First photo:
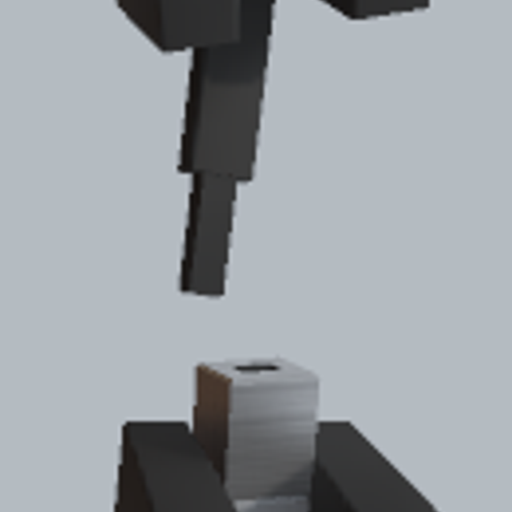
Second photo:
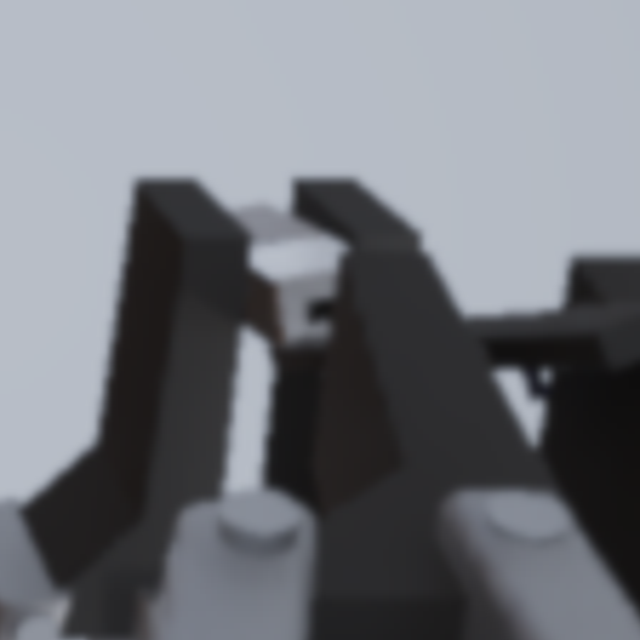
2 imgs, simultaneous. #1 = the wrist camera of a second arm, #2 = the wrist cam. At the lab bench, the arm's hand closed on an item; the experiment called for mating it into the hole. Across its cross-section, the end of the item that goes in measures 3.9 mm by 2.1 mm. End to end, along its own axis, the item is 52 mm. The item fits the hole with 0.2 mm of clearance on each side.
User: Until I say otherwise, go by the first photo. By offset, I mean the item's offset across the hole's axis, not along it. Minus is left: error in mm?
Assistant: -5.9 mm

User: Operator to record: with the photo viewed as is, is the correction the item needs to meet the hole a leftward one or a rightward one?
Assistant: Rightward

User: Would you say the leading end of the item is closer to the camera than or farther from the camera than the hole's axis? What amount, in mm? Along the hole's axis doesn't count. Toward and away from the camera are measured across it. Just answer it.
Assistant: Closer, 4.0 mm

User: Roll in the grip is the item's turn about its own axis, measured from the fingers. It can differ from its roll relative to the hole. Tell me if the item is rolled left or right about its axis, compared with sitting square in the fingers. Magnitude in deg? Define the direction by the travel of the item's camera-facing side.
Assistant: Can't tell exactly from this view: somewhere between 9 deg right and 42 deg right. A closer look or another angle would help.

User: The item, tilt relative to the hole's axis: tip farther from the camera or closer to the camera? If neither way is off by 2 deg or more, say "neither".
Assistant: Closer

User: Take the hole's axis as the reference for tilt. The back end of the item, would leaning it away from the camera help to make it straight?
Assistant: No

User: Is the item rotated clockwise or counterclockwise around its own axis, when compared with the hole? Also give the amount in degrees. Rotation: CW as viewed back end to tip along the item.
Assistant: Hard to tell from this view: probably between 1 deg counterclockwise and 35 deg counterclockwise. A closer look or another angle would help.

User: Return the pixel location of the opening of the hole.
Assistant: (257, 368)

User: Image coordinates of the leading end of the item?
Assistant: (200, 294)

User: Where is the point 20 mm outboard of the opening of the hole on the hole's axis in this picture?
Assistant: (269, 172)

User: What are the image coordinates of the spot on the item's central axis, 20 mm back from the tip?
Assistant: (225, 95)

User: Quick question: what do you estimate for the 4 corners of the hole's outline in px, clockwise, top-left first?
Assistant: (231, 366), (270, 363), (282, 369), (243, 372)

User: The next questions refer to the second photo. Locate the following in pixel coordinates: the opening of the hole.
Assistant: (327, 309)

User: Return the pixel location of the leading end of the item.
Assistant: (286, 353)

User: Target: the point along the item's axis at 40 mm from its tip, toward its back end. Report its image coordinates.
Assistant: (544, 339)

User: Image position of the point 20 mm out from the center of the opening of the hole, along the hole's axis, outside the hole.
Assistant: (407, 361)

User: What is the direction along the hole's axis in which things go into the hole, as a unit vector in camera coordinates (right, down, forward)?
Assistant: [-0.16, -0.20, 0.97]

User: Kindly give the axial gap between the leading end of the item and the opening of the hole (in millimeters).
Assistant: 8.4 mm

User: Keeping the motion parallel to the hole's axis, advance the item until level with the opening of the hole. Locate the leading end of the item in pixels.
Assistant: (258, 331)

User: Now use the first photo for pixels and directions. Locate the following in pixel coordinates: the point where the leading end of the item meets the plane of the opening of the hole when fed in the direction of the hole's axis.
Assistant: (196, 375)
